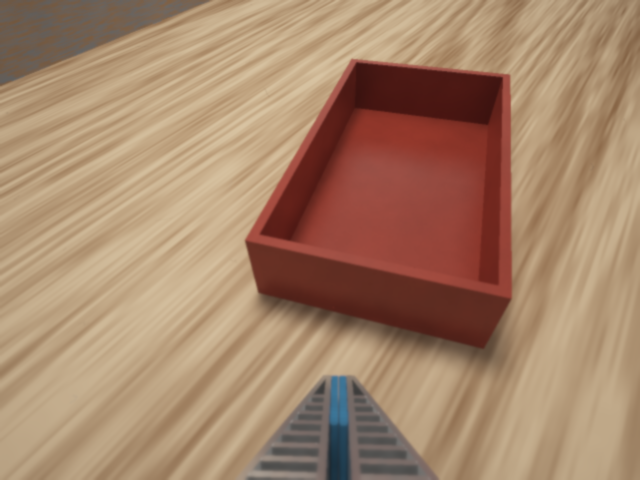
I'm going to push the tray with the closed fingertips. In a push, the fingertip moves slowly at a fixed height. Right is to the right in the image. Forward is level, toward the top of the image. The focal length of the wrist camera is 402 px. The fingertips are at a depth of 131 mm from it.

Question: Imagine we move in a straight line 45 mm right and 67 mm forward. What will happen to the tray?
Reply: It slides, and turns counterclockwise by about 15° (seen from above).
